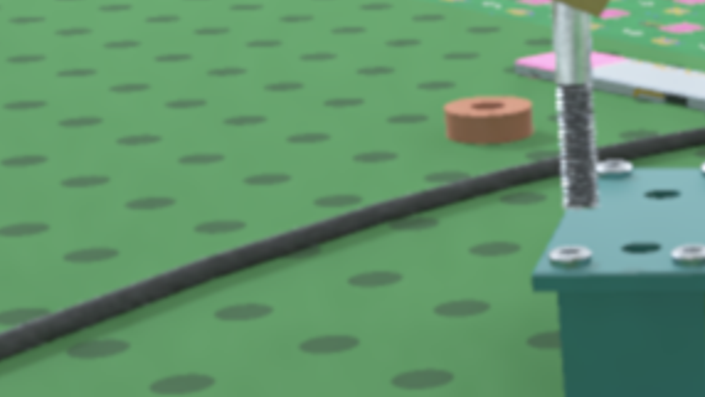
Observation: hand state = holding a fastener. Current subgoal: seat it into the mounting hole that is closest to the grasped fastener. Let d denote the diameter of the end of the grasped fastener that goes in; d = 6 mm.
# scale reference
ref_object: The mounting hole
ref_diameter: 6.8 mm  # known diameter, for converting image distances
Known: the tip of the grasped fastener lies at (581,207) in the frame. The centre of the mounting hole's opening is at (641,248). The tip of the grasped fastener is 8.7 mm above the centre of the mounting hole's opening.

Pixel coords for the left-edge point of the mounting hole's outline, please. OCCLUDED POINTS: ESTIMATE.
(620,249)
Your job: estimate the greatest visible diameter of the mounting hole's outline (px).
42
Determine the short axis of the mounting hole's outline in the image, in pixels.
11
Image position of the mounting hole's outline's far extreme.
(640,242)
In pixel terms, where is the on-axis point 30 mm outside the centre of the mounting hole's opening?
(631,69)
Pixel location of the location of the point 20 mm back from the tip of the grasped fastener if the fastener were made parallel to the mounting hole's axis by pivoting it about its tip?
(573,85)
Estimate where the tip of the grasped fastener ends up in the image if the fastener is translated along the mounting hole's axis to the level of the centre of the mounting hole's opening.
(585,259)
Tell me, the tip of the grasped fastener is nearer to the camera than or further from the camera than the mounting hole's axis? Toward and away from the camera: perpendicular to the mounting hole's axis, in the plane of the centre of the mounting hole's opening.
Nearer
